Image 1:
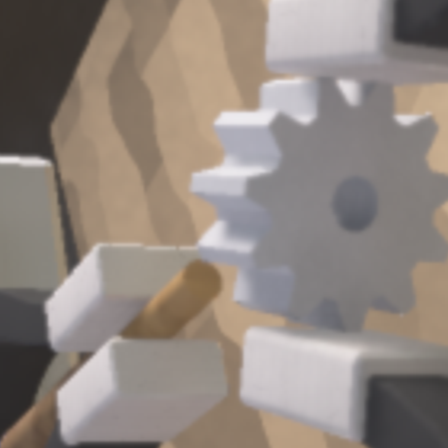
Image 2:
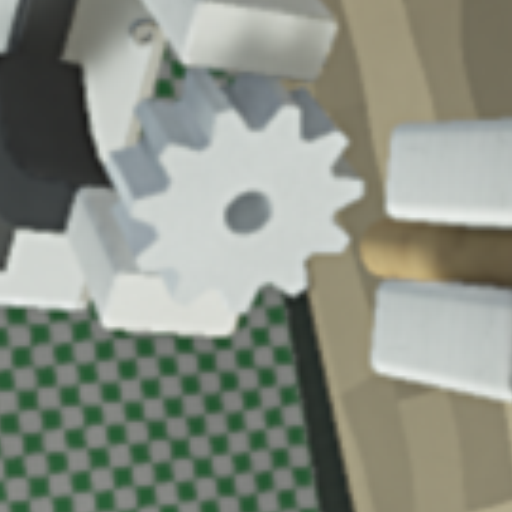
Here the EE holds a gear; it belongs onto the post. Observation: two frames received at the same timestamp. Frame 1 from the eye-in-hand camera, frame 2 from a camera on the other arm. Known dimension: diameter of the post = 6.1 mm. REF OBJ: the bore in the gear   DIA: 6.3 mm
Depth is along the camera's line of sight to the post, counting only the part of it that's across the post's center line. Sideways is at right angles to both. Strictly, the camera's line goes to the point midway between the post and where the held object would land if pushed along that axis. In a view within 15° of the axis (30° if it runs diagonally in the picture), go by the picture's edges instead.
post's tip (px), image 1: (202, 279)
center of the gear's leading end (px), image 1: (296, 199)
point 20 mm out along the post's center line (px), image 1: (270, 215)
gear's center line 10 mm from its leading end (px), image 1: (344, 203)
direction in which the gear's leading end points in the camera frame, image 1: [-0.44, -0.01, 0.90]
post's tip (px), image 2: (385, 247)
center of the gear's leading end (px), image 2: (248, 213)
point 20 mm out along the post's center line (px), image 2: (295, 239)
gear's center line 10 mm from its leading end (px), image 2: (223, 172)
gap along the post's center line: 29 mm
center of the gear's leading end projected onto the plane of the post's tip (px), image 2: (373, 220)
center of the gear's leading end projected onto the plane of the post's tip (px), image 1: (194, 296)
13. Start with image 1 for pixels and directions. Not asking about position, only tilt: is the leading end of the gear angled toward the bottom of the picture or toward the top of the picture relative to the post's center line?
up
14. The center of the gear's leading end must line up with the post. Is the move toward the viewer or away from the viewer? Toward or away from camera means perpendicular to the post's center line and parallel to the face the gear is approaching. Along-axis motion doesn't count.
away
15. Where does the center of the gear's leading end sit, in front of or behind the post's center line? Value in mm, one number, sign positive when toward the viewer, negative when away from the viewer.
3
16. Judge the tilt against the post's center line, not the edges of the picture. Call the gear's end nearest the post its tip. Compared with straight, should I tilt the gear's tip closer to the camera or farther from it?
Closer to the camera.
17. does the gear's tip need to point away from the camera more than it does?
no
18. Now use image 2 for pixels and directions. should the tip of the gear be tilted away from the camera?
yes
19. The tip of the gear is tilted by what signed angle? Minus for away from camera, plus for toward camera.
+3°
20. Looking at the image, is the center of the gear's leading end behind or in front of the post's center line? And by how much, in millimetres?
in front, 2 mm
